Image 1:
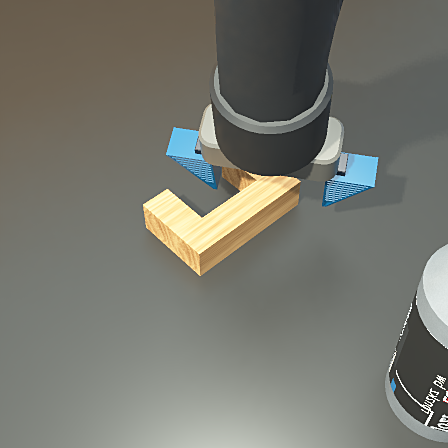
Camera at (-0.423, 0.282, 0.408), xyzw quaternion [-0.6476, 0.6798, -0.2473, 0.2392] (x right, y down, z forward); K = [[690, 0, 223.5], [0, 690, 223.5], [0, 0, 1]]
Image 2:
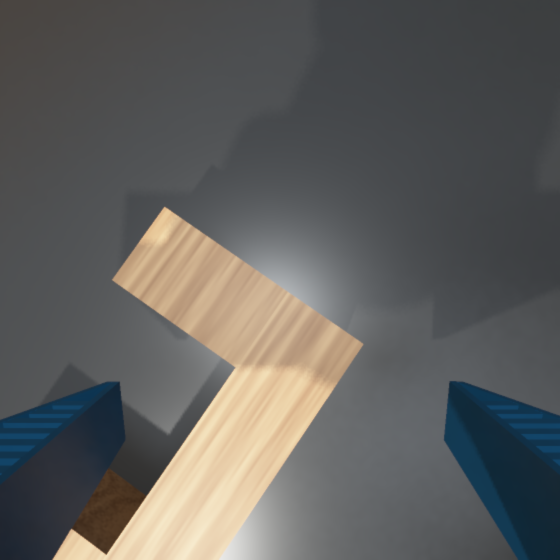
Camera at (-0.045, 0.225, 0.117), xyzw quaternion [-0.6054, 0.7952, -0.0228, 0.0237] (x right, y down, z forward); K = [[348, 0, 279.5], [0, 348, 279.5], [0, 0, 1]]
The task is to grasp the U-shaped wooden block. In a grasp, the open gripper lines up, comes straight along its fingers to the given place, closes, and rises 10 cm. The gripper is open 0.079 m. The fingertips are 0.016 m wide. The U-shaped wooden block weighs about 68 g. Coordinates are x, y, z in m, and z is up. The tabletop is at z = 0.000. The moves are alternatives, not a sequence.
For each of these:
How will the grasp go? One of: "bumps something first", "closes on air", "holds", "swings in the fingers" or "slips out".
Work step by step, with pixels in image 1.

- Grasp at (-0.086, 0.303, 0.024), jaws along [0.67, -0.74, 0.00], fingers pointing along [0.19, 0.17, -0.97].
Open fingertips: (135, 242) and (214, 185)
Their height above the table: 0.024 m
Way in: clear.
The fingers overlap it by 0.005 m from their tips.
Width at the pads: 0.023 m
Once gripped, the pads press on it head-on.
Weight: about 68 g
Center of mass: (228, 208)
The pads can hold that.
Answer: holds

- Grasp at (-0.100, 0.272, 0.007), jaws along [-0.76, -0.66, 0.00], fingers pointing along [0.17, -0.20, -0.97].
Open fingertips: (184, 212) and (256, 271)
Their height above the table: 0.007 m
Way in: a finger hits the U-shaped wooden block at (169, 204).
Answer: bumps something first
